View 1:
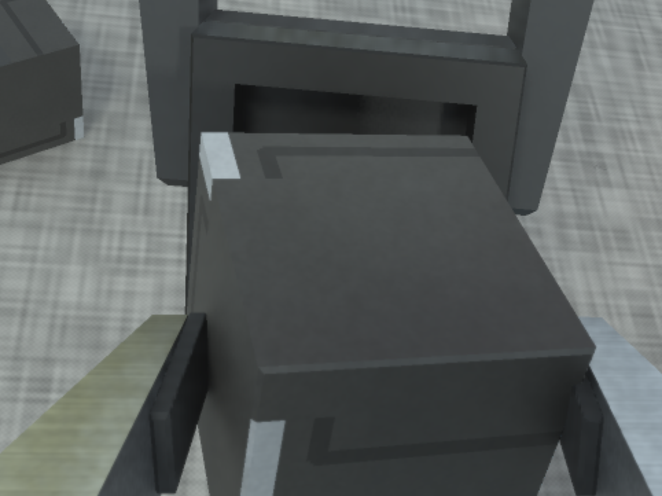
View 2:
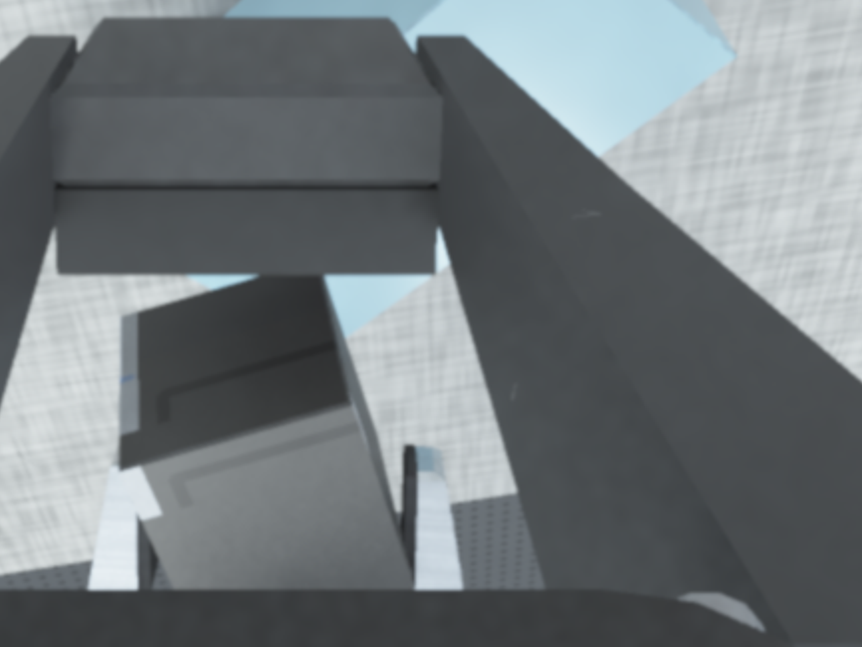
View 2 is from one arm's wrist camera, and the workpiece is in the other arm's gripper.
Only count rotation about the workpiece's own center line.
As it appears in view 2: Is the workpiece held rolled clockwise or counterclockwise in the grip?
counterclockwise
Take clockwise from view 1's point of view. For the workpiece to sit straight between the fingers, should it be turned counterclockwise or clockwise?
counterclockwise
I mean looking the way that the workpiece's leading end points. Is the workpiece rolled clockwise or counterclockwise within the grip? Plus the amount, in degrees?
clockwise, 10 degrees
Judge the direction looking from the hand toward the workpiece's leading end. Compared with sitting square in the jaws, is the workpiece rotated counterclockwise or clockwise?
clockwise
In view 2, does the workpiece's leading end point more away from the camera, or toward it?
toward
